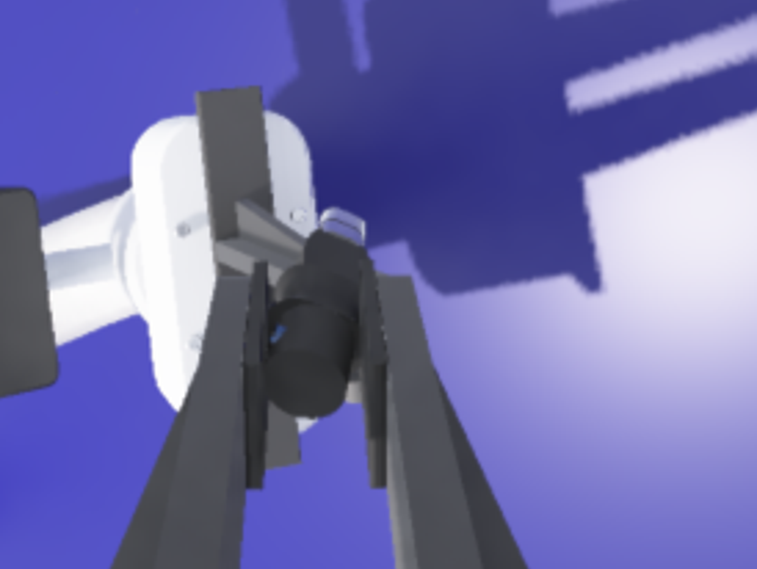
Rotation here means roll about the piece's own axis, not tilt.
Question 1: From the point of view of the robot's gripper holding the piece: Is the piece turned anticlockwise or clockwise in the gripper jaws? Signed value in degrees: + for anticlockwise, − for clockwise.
-23.4
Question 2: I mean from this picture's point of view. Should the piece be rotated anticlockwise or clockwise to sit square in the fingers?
Anticlockwise
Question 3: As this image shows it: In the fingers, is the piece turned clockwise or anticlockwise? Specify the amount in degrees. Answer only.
Clockwise, 23.4 degrees
